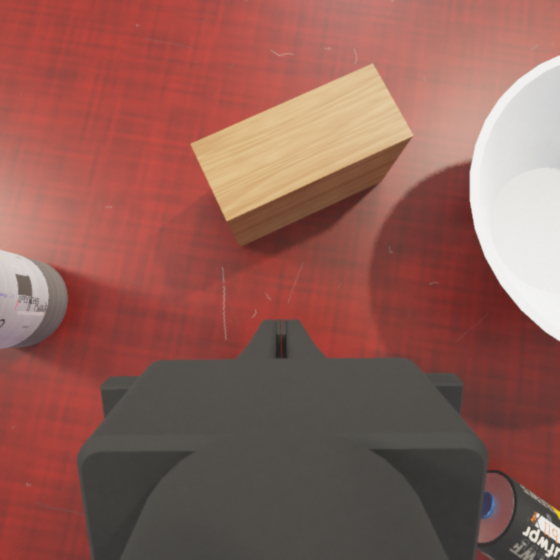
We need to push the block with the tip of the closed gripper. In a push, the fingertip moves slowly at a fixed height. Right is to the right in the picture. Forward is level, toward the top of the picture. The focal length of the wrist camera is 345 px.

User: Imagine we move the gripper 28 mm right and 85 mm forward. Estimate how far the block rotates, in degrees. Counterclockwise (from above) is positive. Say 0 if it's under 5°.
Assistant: 24
